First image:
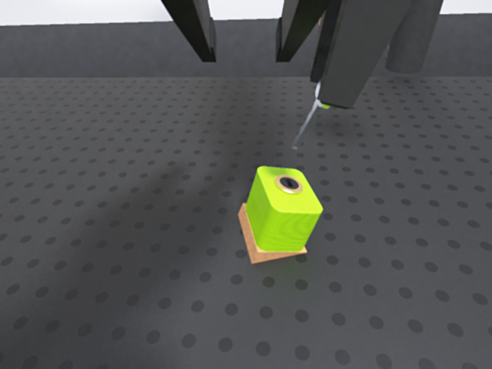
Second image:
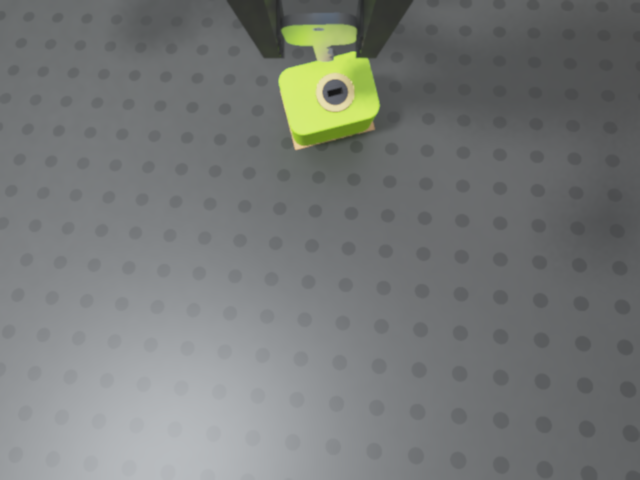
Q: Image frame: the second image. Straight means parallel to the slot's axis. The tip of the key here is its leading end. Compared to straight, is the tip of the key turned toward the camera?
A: No

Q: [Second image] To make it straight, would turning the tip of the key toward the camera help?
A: Yes

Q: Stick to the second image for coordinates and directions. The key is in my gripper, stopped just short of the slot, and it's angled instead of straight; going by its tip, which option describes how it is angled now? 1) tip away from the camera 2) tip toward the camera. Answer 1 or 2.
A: 1

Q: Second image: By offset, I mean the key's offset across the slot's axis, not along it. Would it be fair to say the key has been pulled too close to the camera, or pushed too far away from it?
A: pushed

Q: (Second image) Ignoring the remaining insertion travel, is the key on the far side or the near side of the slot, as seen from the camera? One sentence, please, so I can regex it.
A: It is on the far side.

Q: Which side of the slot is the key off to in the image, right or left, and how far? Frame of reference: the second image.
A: Left, 5.7 mm

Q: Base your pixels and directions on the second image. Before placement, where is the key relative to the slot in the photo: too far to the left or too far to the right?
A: It's too far to the left.

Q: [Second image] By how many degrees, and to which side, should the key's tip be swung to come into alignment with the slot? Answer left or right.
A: 3 degrees, left

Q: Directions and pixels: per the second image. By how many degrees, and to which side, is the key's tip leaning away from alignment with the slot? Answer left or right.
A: 3 degrees, right

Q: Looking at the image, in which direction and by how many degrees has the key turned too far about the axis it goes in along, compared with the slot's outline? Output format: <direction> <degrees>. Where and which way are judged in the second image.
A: clockwise 14

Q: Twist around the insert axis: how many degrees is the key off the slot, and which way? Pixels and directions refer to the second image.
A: 14°, clockwise

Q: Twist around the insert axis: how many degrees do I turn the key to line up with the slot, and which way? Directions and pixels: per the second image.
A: 14°, counterclockwise
